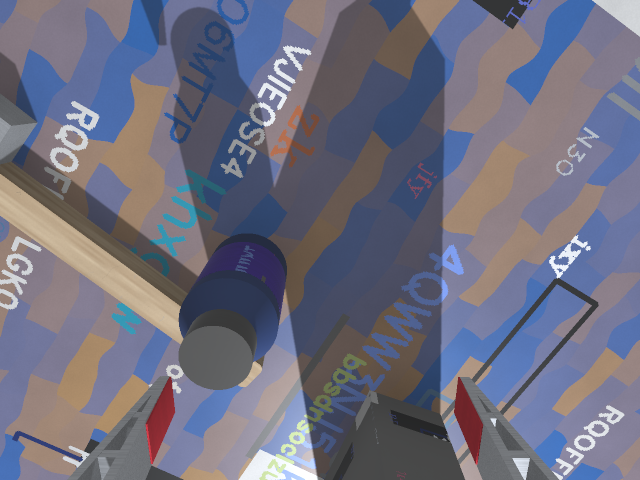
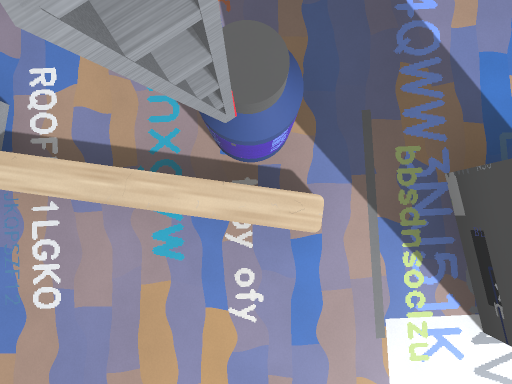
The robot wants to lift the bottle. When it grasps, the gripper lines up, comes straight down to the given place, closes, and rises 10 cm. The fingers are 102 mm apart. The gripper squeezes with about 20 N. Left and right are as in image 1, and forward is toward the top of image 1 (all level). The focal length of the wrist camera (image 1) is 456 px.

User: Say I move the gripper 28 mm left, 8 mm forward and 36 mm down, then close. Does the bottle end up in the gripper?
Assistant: Yes.

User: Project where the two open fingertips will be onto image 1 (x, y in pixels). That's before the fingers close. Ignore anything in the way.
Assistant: [131, 325] and [369, 326]
